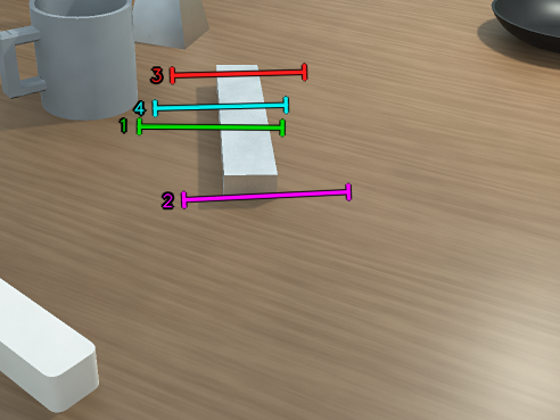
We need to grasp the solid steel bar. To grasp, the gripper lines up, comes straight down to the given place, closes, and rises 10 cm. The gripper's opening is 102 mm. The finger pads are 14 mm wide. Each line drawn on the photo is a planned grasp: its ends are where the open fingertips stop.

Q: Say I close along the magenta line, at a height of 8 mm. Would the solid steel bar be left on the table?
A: Yes.
